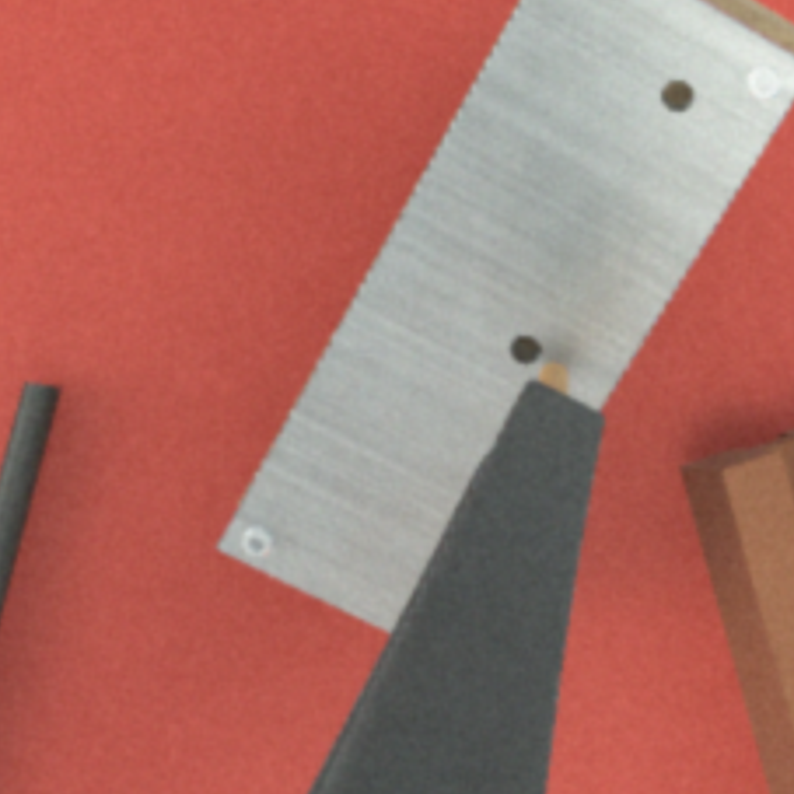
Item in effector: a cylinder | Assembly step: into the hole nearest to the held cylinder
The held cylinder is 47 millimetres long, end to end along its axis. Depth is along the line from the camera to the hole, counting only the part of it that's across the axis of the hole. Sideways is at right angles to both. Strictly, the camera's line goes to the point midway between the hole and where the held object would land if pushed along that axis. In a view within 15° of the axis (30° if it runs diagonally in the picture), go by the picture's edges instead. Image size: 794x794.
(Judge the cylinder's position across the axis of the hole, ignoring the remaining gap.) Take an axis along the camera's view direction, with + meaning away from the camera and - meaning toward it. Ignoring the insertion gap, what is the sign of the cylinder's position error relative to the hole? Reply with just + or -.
+

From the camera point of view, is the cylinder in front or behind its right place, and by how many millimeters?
Behind, 1.9 mm

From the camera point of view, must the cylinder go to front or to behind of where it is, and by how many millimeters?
To front, 1.9 mm

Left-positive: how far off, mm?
-5.6 mm

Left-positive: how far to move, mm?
5.6 mm
